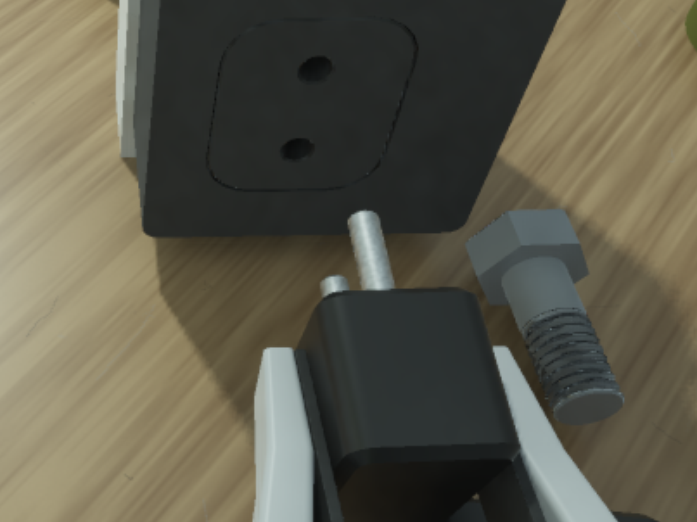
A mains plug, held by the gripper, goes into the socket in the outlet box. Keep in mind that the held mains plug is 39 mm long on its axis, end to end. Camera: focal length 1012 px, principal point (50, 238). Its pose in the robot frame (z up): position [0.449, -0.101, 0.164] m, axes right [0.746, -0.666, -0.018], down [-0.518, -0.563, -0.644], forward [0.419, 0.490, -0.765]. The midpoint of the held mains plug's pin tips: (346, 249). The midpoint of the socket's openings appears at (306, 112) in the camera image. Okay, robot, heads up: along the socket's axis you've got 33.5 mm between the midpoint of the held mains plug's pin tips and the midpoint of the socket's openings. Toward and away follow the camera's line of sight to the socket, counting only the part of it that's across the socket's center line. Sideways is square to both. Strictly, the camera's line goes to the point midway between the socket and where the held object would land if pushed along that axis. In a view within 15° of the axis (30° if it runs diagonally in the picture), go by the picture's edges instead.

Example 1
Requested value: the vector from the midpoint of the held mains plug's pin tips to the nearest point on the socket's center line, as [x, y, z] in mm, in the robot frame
[0.0, 0.0, -2.5]
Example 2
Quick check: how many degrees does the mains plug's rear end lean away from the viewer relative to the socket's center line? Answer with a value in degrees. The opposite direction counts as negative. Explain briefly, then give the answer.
Tip at (346, 249)
30 mm back along its center line: (387, 437)
If it were straight, that would be at (390, 422)
The difference has a component of 16.0 px away from the viewer
At about 3.52 px/mm, that's 16.0 / 3.52 = 4.5 mm
Its rear end leans asin(4.5 / 30) = 9° that way, so its tip points toward the viewer
Answer: 9
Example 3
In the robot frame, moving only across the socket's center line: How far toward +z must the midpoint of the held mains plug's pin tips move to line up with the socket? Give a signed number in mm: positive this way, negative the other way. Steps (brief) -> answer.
Move to the right ≈ -0.9 mm, along [0.71, -0.62, 0.34]
Move away from the viewer ≈ 2.3 mm, along [0.26, -0.22, -0.94]
z: -0.9 × 0.34 + 2.3 × -0.94 = -2.5 mm
Answer: -2.5
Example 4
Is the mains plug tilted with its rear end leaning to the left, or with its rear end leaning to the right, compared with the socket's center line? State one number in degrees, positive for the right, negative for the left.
-2
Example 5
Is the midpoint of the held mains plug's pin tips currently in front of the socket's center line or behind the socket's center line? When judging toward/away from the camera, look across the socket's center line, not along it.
In front
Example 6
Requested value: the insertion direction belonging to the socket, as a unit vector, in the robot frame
[0.66, 0.75, 0.00]
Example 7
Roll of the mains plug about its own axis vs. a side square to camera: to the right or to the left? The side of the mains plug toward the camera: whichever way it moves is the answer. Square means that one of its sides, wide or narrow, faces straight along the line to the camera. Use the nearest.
Right
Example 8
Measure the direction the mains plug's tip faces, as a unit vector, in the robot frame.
[0.64, 0.76, 0.15]
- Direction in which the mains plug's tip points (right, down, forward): [-0.03, -0.85, 0.52]
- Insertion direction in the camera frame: [-0.01, -0.76, 0.64]
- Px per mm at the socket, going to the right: 5.9
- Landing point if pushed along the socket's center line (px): (309, 101)
